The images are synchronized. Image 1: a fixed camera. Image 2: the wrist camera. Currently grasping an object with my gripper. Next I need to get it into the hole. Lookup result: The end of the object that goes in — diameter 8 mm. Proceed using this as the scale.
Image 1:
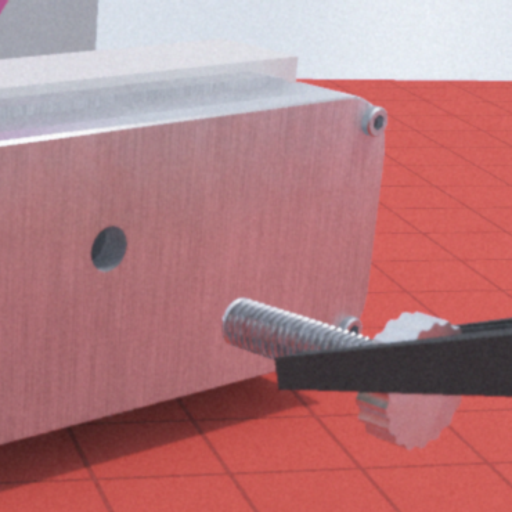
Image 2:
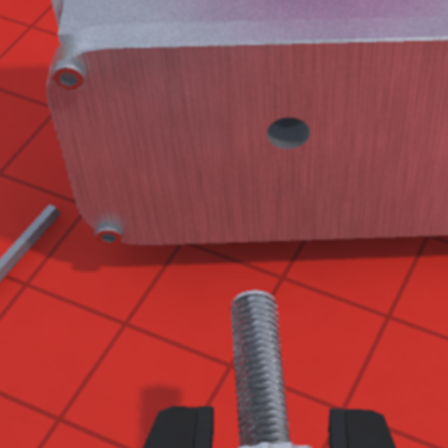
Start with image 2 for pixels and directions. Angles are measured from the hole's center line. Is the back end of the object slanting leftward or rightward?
It slants rightward.
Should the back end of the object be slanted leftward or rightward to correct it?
It should be slanted leftward.
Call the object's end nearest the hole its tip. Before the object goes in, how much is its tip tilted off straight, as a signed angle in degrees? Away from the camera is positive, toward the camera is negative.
+1.6°
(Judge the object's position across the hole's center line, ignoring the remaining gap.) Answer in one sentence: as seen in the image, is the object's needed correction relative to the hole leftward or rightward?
Its needed correction is rightward.
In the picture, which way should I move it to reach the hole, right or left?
right
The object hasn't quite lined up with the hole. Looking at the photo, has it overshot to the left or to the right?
It has overshot to the left.
